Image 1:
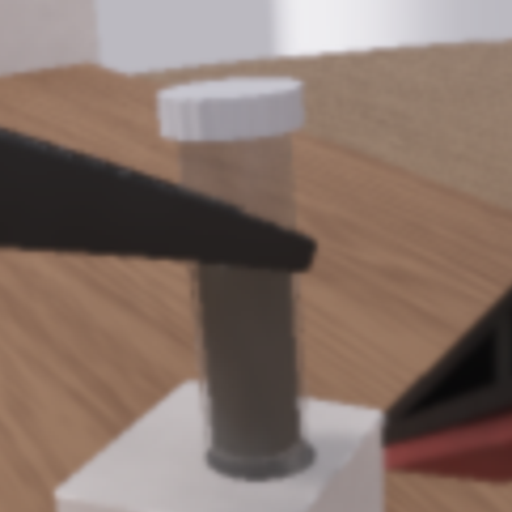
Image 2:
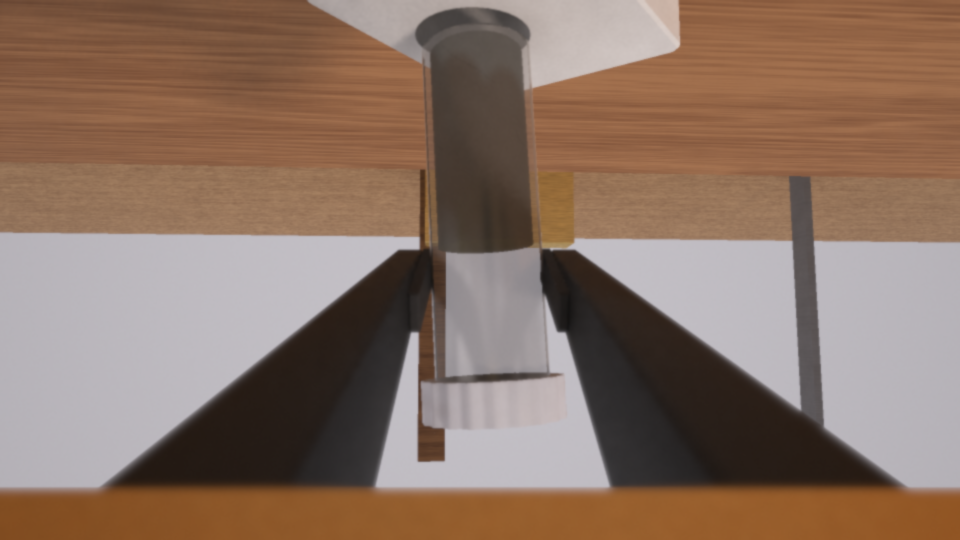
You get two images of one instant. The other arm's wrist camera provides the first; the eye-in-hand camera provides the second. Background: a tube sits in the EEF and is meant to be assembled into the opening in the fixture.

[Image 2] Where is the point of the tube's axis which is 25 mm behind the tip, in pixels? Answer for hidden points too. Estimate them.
[481, 155]
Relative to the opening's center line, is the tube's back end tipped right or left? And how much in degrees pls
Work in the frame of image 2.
3° right
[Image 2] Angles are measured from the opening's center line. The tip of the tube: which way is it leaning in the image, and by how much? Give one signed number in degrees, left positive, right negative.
3°
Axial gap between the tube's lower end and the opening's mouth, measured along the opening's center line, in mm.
2.7 mm
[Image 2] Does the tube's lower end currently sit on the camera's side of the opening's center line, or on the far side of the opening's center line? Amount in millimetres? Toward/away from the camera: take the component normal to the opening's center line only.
0.5 mm to the camera's side
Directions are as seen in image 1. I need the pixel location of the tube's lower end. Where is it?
[256, 444]
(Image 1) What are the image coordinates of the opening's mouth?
[260, 455]
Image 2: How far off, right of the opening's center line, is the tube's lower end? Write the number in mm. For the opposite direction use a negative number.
0.6
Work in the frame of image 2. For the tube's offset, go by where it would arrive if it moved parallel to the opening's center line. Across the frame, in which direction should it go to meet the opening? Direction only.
left
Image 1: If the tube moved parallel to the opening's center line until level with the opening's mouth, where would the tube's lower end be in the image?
[257, 454]
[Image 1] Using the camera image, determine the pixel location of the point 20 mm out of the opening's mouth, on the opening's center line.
[257, 375]
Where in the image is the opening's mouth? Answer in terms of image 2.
[472, 36]
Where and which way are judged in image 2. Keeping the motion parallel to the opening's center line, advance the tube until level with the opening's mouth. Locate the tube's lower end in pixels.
[475, 35]
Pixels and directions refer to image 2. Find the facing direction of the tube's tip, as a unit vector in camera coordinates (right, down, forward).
[-0.05, -0.99, 0.11]
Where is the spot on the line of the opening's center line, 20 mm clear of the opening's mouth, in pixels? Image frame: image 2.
[472, 122]
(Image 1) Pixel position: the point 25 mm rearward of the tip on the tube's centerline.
[249, 342]
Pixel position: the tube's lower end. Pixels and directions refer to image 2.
[475, 47]
